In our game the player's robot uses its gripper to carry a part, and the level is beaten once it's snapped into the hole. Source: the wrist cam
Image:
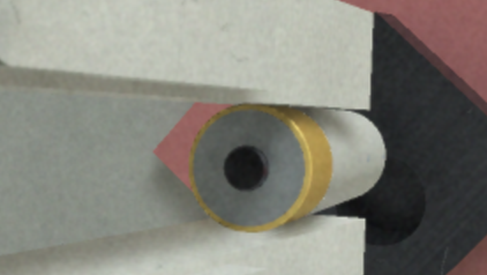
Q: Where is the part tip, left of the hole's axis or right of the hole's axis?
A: left
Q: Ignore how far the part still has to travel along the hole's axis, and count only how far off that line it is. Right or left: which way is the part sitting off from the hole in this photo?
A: left
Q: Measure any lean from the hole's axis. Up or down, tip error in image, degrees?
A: Down 5°
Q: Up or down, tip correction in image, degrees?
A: Up 5°
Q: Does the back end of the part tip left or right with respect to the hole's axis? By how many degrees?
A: 0 degrees
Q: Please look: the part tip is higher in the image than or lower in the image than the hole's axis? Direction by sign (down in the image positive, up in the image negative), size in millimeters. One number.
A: -11.3
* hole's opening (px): (379, 200)
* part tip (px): (341, 154)
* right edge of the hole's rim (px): (425, 202)
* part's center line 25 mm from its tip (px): (303, 160)
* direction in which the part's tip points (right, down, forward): [0.25, -0.01, 0.97]
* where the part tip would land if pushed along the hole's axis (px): (369, 139)
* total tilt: 5 degrees
